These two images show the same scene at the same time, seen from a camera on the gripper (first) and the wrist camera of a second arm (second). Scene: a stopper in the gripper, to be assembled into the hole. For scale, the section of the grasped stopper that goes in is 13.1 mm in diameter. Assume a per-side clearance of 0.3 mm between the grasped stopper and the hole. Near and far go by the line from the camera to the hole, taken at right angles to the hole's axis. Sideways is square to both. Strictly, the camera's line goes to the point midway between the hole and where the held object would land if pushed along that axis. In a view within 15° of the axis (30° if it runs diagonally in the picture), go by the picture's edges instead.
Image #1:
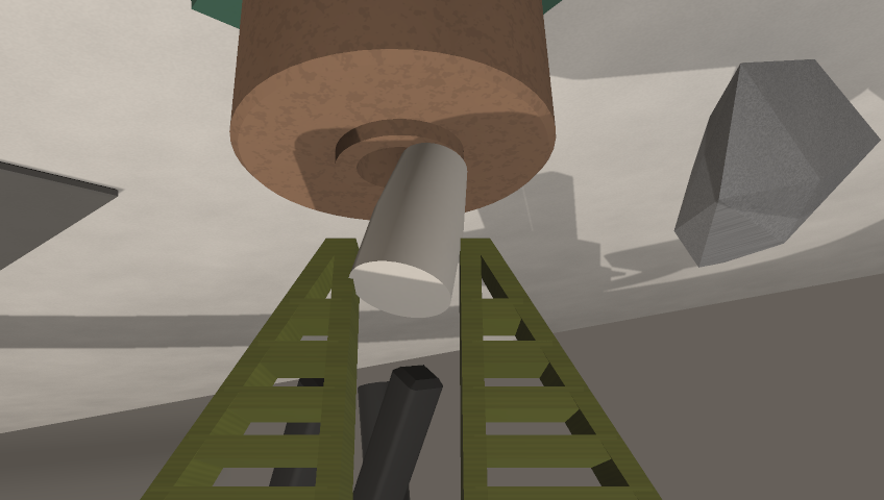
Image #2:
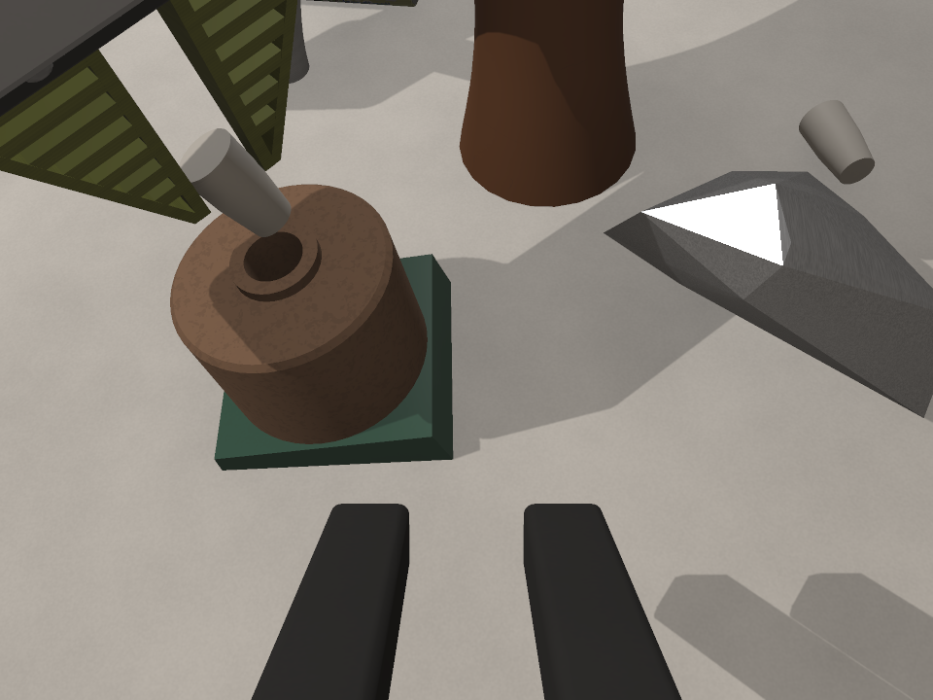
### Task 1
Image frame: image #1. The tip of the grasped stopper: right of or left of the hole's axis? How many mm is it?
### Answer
right, 5.2 mm

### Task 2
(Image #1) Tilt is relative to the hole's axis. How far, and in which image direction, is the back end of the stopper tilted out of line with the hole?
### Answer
13° to the left

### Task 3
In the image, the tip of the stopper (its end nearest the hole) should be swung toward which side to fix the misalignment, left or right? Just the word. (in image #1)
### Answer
left

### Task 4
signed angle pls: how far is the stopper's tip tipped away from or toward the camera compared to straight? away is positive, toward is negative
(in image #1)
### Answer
+12°

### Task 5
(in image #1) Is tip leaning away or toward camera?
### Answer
away

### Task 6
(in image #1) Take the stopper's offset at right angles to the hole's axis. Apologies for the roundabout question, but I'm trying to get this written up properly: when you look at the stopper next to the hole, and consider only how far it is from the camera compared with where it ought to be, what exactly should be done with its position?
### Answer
Move it farther from the camera

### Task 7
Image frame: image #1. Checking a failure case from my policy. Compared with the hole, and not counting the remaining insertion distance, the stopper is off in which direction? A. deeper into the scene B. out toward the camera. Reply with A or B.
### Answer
B
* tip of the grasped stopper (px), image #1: (433, 166)
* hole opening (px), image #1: (399, 169)
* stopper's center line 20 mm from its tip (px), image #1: (403, 277)
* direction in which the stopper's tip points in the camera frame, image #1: [0.20, -0.81, 0.55]
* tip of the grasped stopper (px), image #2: (272, 218)
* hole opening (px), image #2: (273, 256)
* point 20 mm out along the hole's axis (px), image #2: (237, 196)
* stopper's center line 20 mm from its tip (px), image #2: (211, 161)
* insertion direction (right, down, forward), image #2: [0.19, 0.52, 0.83]
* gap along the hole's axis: 3.2 mm
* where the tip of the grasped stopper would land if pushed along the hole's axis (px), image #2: (277, 227)
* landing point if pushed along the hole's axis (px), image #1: (433, 148)
